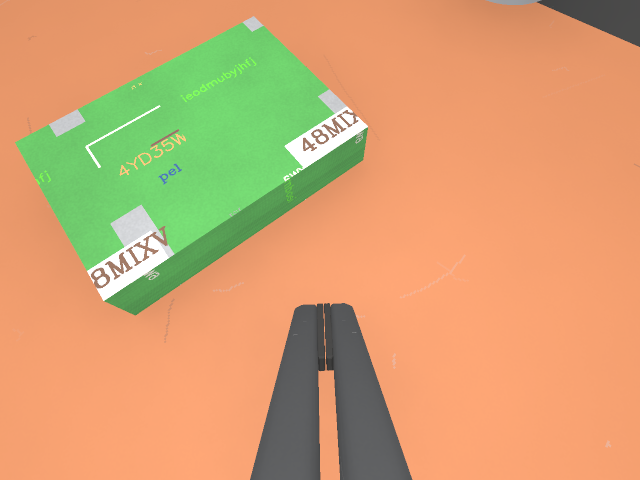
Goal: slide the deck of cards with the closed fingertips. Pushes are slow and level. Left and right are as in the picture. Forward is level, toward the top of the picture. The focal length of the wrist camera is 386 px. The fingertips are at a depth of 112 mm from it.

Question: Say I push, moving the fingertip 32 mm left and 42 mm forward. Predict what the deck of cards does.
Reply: It slides along with almost no turn.

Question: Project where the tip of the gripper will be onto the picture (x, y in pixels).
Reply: (228, 184)

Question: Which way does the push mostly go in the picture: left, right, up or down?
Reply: up

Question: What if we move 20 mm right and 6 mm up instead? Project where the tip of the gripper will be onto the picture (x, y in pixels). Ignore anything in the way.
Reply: (397, 303)

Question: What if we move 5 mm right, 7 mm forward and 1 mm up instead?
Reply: (341, 285)
